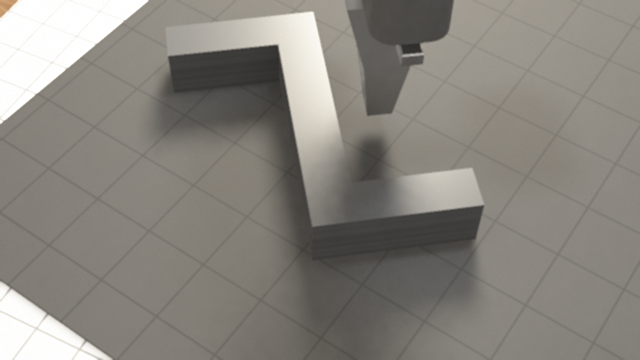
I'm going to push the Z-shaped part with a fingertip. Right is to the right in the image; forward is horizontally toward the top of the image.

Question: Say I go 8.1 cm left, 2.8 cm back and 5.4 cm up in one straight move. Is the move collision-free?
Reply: No.
